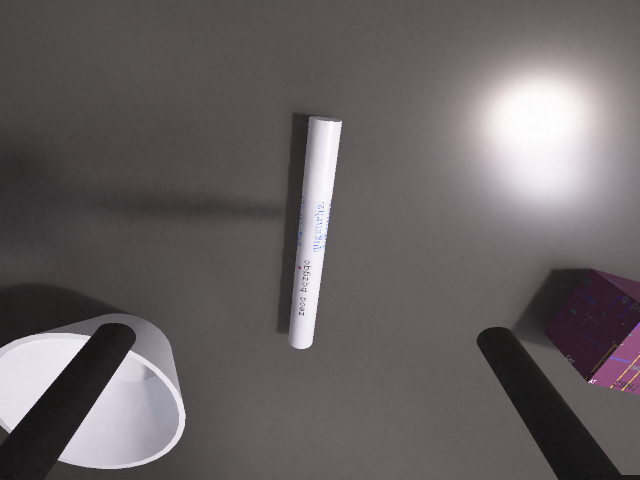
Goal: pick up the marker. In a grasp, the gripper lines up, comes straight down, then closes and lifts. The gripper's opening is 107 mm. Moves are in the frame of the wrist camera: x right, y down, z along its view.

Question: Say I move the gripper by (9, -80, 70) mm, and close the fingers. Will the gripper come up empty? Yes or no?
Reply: No
